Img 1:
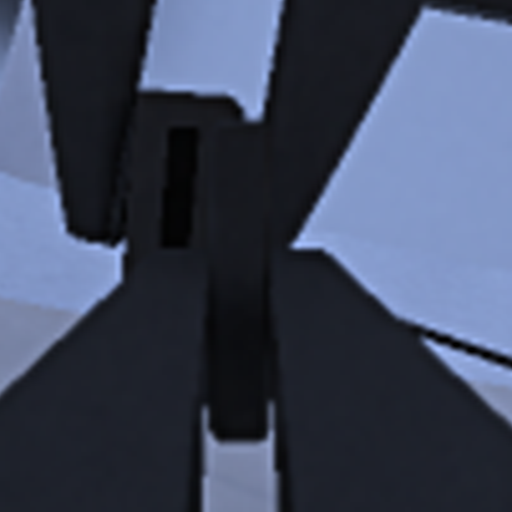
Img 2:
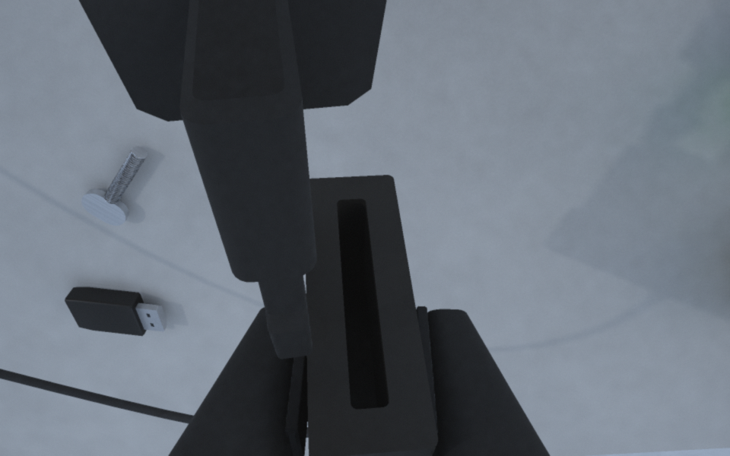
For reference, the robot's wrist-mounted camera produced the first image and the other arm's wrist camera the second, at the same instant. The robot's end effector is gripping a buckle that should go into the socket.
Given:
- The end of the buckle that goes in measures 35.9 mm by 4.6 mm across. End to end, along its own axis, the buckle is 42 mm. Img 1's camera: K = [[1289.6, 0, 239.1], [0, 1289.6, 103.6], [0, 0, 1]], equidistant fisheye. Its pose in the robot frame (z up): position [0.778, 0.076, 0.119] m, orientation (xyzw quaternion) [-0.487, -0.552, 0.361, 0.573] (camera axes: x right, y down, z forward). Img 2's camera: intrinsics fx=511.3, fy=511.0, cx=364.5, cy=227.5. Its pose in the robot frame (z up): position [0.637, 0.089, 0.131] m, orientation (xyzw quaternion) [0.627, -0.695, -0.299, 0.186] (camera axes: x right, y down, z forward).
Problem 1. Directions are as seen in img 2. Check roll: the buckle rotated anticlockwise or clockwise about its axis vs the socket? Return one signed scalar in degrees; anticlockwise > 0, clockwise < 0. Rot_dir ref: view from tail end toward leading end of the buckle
5
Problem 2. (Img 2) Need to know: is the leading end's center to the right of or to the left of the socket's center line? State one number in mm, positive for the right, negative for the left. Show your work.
Leading end at (286, 255), socket at (359, 288)
Gap along the axis ≈ 4.6 mm
Pushed straight in, it lands at (289, 272)
Its miss has a component of 68.6 px to the left
Scale that way ≈ 6.61 px/mm
Offset = 68.6 / 6.61 = 10.4 mm
Answer: -10.4
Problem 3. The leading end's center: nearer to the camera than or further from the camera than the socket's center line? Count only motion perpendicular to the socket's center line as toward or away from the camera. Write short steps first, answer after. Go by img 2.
Leading end at (286, 255), socket at (359, 288)
Gap along the axis ≈ 4.6 mm
Pushed straight in, it lands at (289, 272)
Its miss has a component of 21.4 px further from the camera
Scale that way ≈ 5.52 px/mm
Offset = 21.4 / 5.52 = 3.9 mm
Answer: further
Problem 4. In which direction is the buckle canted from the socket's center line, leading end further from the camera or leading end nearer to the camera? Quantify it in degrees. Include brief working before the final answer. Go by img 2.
If it were straight, the buckle would be seen about 37° from end-on
It's seen about 37° from end-on
Its tail end leans 37 - 37 = 0°
Answer: 0 degrees
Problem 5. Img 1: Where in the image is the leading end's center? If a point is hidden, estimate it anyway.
(239, 270)
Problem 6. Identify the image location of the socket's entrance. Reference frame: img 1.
(174, 241)
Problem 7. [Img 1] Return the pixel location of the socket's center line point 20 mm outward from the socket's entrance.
(167, 242)
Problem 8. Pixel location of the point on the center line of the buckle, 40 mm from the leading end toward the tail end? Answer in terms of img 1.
(239, 281)
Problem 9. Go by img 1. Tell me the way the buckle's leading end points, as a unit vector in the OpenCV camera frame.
[0.00, 0.09, 1.00]
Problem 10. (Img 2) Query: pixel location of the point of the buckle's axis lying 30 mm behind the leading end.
(256, 80)
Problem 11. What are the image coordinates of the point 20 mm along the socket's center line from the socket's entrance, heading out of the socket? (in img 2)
(361, 198)
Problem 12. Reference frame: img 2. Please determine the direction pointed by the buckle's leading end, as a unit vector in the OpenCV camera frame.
[-0.02, 0.63, 0.78]
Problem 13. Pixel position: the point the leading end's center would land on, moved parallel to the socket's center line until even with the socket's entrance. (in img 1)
(239, 269)
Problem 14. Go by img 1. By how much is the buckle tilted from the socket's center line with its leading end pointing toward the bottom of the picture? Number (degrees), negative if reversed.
0
